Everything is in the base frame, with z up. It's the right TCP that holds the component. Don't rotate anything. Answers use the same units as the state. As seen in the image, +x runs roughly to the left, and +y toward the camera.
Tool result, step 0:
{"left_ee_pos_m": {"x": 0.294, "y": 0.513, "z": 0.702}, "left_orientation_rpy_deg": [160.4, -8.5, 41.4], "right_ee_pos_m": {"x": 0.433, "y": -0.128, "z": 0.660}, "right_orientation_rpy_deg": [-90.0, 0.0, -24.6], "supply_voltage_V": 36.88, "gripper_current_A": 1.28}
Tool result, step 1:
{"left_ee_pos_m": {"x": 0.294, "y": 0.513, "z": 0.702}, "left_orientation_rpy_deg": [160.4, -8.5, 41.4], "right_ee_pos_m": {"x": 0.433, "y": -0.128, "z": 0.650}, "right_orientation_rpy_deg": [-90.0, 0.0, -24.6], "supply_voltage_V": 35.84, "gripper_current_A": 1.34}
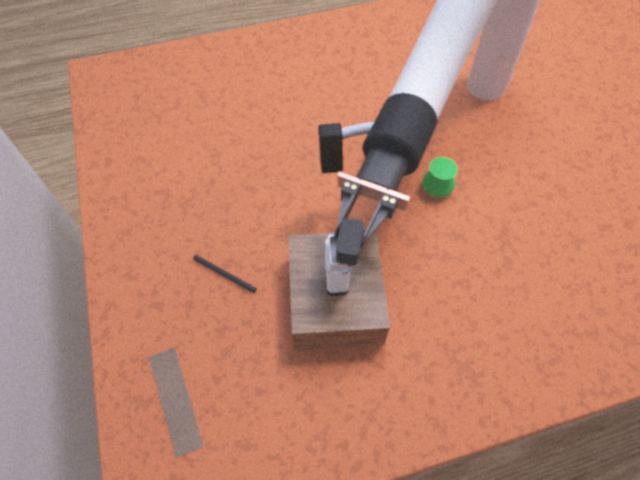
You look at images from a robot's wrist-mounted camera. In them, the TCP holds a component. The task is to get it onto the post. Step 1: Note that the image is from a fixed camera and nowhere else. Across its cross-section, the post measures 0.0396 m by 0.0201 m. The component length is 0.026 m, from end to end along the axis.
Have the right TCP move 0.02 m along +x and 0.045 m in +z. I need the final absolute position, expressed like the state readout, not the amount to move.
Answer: {"x": 0.453, "y": -0.128, "z": 0.695}

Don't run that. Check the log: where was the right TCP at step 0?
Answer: {"x": 0.433, "y": -0.128, "z": 0.660}
